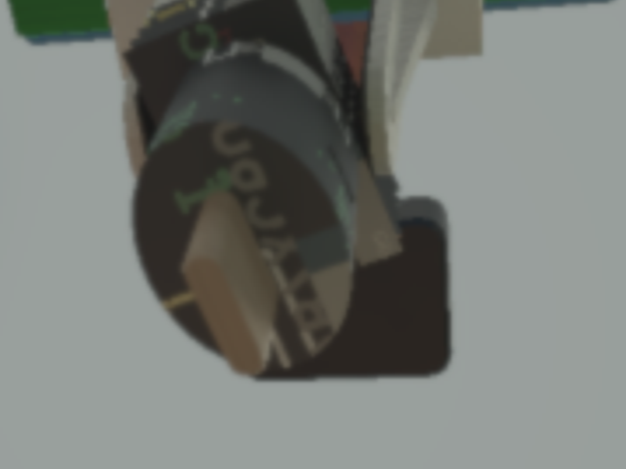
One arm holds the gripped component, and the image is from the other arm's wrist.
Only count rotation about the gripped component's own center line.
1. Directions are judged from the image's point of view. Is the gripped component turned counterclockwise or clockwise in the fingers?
counterclockwise

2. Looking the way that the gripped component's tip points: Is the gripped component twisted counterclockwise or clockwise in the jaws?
clockwise

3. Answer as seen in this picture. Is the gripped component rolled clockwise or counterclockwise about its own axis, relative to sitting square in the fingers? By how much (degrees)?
counterclockwise, 17°

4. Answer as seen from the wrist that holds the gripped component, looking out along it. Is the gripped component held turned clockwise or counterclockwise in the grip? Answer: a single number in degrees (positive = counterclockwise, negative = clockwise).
-17
